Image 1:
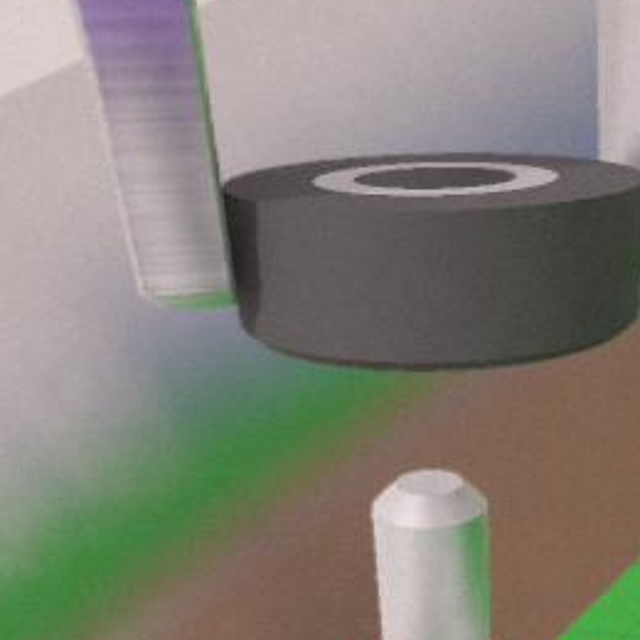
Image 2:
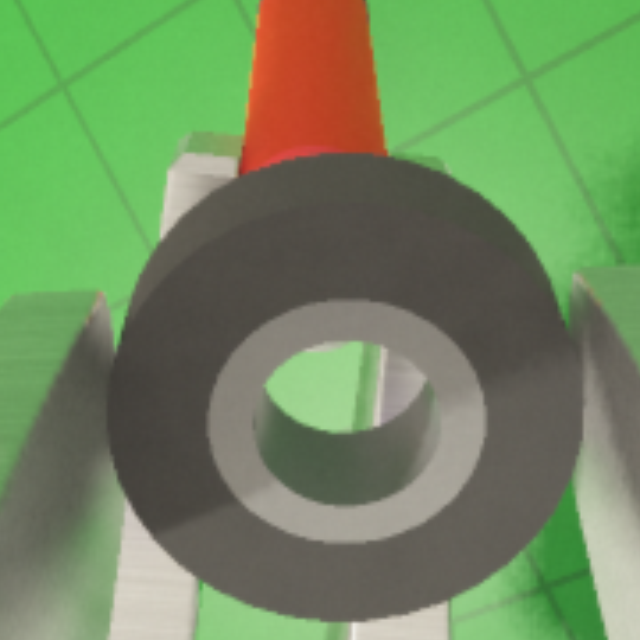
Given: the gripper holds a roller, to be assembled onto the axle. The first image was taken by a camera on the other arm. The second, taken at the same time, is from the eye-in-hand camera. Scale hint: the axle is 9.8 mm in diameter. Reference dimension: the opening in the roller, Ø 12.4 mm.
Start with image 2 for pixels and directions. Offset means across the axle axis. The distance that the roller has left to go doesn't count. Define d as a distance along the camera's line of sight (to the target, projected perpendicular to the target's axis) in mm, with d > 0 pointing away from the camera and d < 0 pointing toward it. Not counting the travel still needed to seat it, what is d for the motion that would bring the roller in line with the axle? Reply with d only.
2
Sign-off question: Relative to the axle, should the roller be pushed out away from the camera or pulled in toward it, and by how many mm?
Out away from the camera, 2 mm
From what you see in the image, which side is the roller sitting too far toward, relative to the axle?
The right
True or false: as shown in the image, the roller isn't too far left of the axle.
True
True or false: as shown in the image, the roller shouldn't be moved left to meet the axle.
False
